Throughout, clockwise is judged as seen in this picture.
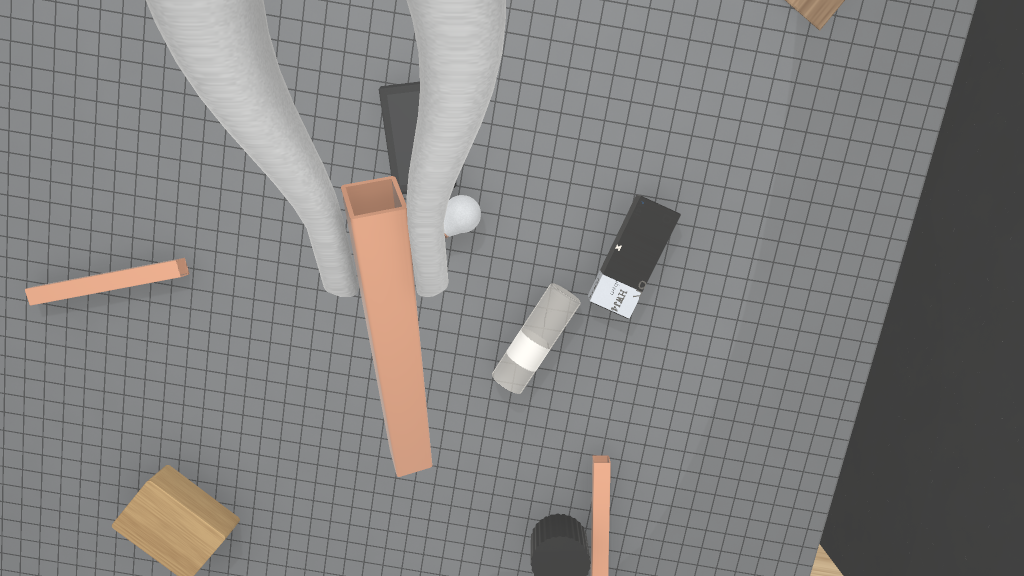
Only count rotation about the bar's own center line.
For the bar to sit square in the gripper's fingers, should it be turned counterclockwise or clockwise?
clockwise

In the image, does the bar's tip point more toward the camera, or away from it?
away
